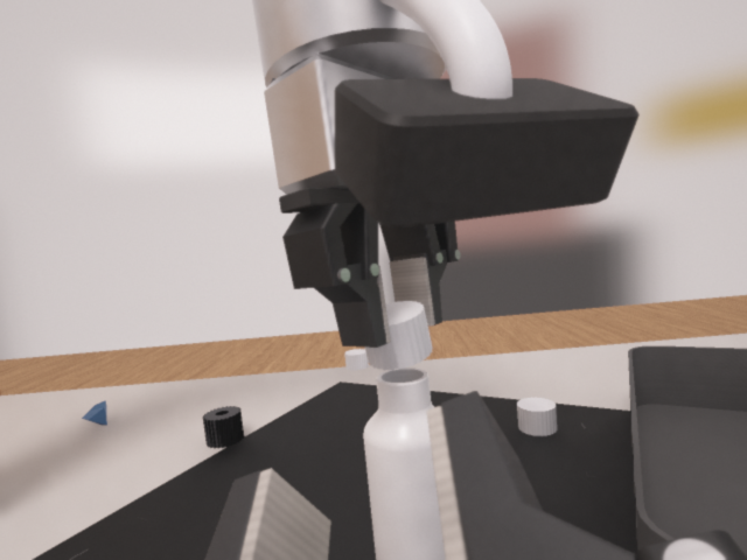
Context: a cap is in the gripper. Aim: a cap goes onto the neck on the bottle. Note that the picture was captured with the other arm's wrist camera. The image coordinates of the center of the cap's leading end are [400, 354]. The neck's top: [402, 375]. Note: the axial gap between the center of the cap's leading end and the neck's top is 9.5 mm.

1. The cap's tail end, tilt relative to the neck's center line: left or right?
Left

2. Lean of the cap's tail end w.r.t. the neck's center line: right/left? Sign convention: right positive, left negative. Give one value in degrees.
-7.1

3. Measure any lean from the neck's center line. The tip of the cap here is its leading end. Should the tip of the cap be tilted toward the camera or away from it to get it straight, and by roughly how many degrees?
Toward the camera, 9.5°
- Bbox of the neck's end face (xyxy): [377, 367, 427, 384]
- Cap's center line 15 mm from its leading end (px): [392, 321]
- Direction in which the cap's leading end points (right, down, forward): [0.22, 0.94, 0.25]
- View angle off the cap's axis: 65.5°
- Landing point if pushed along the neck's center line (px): [402, 375]
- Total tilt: 11.9°
